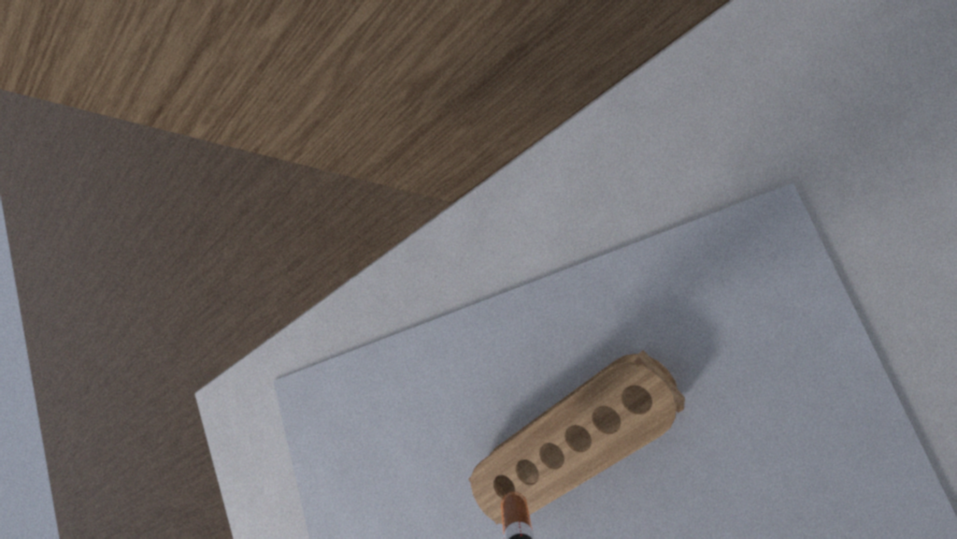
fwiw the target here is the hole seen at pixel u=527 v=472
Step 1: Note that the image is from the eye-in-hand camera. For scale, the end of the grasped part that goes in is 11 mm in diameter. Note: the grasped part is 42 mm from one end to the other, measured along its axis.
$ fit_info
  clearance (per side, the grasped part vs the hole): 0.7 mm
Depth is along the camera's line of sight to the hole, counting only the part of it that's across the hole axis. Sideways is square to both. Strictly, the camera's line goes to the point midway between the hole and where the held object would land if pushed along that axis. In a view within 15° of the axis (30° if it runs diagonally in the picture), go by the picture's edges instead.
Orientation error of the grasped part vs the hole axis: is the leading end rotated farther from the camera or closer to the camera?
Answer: farther
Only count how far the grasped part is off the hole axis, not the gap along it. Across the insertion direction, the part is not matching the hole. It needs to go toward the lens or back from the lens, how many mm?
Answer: Back from the lens, 6 mm.
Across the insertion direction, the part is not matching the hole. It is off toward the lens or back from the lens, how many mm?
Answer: Toward the lens, 6 mm.
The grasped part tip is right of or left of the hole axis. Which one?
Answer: right
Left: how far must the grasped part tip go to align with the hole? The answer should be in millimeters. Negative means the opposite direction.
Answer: 4
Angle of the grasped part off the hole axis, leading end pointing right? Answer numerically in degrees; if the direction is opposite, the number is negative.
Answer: -23
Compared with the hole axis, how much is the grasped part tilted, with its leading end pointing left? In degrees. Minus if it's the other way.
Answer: 23
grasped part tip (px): (513, 503)
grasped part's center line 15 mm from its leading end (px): (517, 527)
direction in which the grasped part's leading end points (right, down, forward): [0.00, 0.00, 1.00]
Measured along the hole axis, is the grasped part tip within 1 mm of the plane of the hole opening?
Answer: no
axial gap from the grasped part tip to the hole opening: 30 mm
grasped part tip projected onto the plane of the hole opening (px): (538, 469)
